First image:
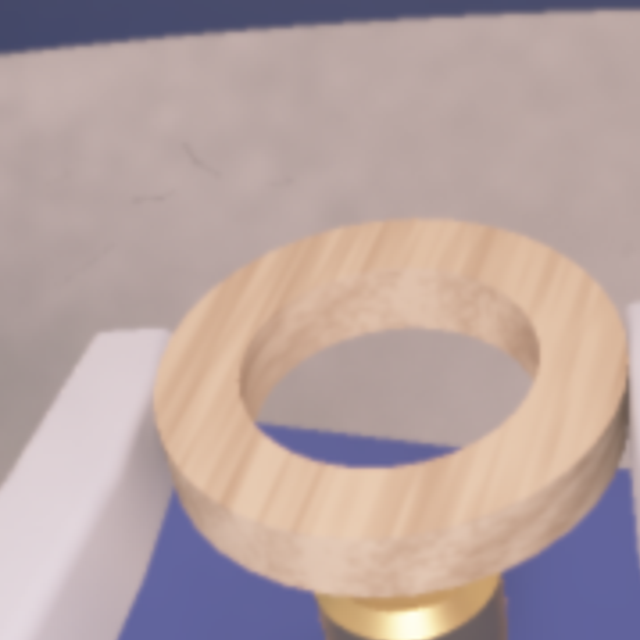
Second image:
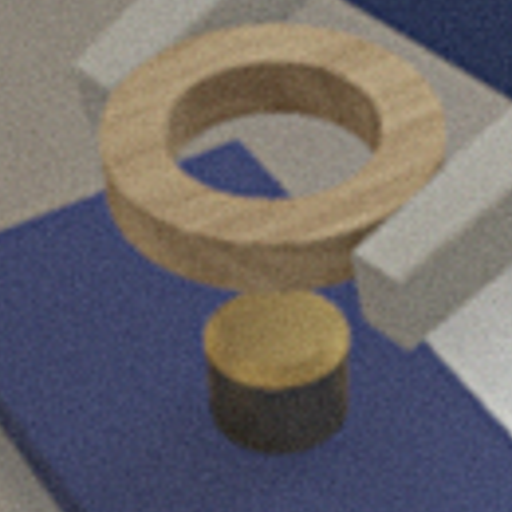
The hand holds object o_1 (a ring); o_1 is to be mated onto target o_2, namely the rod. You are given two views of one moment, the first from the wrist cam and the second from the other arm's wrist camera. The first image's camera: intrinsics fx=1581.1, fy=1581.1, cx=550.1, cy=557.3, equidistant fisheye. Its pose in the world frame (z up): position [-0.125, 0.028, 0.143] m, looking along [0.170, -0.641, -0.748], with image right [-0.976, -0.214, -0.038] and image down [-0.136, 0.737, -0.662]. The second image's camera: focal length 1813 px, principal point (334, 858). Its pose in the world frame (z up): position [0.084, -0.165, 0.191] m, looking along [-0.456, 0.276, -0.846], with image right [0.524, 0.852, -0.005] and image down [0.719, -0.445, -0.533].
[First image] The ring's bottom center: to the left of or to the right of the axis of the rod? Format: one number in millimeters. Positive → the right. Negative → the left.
1.3

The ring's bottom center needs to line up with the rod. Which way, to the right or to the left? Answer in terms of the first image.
Left

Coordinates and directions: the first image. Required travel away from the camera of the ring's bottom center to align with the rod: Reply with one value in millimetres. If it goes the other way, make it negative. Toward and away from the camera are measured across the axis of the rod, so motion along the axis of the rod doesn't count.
2.6
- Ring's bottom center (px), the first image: (397, 422)
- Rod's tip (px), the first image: (404, 553)
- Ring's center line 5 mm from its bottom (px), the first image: (391, 381)
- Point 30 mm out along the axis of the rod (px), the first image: (368, 328)
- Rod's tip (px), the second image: (276, 324)
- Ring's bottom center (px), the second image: (274, 180)
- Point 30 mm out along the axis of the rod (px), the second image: (267, 129)
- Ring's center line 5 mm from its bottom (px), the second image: (273, 146)
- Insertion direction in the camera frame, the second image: [0.00, 0.53, 0.85]
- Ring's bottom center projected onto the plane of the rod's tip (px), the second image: (279, 310)
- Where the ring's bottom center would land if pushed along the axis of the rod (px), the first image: (419, 570)
